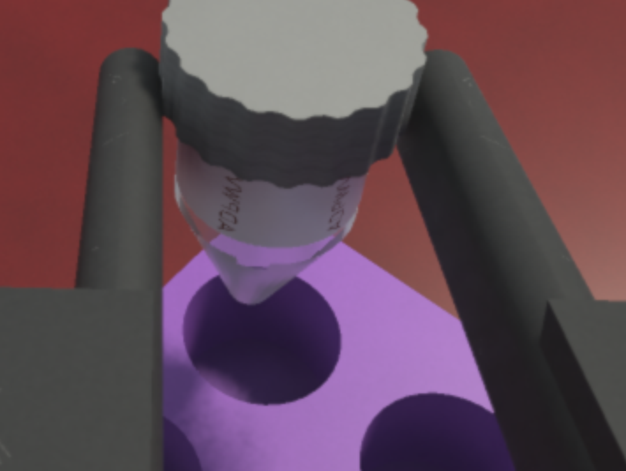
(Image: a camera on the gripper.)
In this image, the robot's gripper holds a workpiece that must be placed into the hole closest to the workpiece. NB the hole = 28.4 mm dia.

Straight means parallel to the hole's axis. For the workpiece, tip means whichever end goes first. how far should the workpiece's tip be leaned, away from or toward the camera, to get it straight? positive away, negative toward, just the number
+3°
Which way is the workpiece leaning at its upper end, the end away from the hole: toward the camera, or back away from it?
Back away from it
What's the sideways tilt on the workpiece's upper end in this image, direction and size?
Right, 2°
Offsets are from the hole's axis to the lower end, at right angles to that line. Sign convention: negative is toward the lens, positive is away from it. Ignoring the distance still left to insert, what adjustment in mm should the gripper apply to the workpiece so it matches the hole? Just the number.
3.0
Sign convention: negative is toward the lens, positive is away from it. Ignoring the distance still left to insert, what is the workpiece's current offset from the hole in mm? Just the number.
-3.0
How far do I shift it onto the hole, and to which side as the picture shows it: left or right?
3.0 mm to the right
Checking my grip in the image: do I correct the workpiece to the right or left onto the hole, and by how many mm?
Right, 3.0 mm
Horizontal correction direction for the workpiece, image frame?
right
